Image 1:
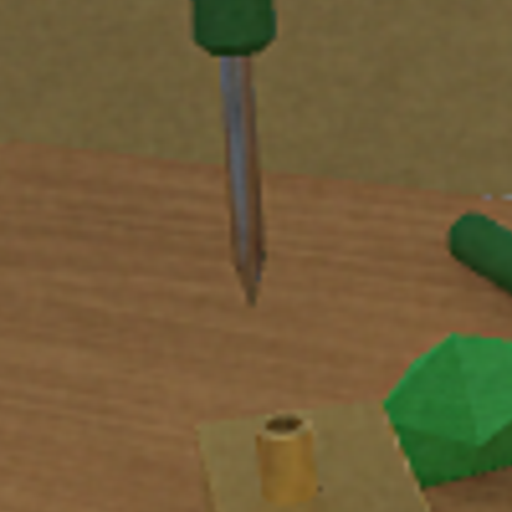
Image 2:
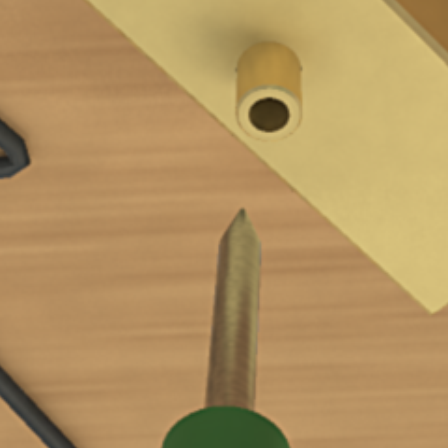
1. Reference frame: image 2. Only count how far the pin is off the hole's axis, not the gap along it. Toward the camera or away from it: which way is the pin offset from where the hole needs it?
Away
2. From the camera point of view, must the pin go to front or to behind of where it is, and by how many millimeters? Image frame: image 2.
To front, 1 mm
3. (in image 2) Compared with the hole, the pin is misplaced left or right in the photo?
Left
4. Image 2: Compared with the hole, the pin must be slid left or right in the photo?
Right
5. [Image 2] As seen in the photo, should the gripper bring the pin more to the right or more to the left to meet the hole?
It should bring it more to the right.
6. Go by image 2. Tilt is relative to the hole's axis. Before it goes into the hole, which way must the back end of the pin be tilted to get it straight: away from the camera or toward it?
The back end must be tilted 4° away from the camera.
